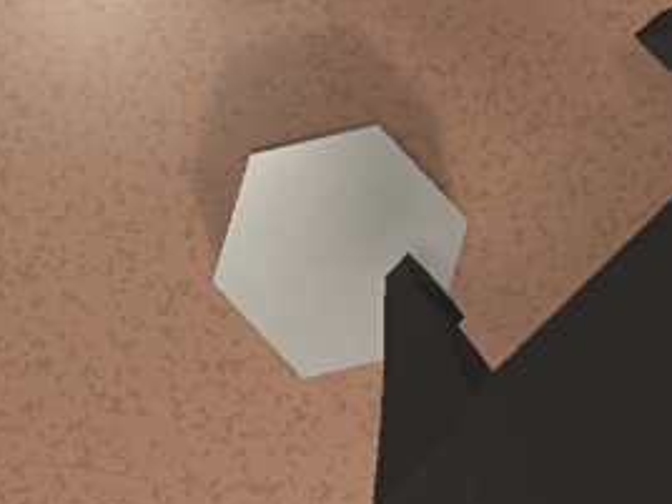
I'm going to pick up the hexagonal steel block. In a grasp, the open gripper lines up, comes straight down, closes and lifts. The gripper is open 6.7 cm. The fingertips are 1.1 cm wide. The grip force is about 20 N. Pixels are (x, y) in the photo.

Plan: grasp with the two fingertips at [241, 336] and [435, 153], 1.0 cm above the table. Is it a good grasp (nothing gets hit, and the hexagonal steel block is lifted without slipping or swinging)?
Yes.
